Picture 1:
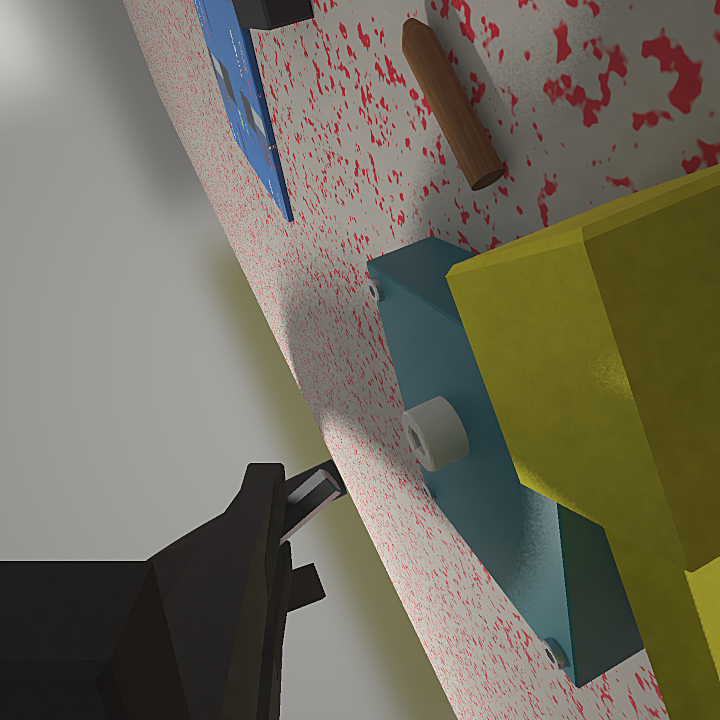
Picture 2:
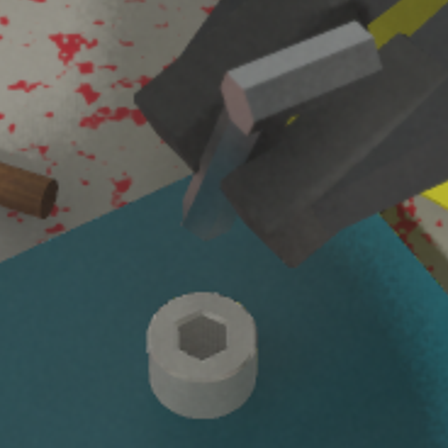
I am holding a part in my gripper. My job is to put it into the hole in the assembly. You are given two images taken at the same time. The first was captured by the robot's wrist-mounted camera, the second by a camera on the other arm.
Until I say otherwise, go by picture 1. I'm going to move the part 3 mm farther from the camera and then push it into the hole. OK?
Not yet. Tilt the part's tail end 15° up in the image and 13° closer to the camera, pivoting on its leading end. Then make that move, and slide it straight in.
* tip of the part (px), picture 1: (331, 479)
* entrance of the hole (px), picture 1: (416, 442)
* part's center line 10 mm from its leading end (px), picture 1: (294, 512)
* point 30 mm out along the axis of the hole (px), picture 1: (287, 503)
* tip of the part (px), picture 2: (205, 216)
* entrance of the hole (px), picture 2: (202, 334)
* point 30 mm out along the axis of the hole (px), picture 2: (201, 179)
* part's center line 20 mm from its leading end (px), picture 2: (239, 146)
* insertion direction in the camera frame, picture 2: [-0.03, 0.53, 0.85]
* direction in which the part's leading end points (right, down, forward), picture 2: [-0.22, 0.25, 0.94]
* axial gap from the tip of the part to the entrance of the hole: 20 mm
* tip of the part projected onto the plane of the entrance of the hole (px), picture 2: (206, 316)
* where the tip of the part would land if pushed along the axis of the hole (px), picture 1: (418, 439)
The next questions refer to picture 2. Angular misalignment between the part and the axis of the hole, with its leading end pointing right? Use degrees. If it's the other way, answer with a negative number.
-10
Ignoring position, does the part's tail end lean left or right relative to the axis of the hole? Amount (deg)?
10° right
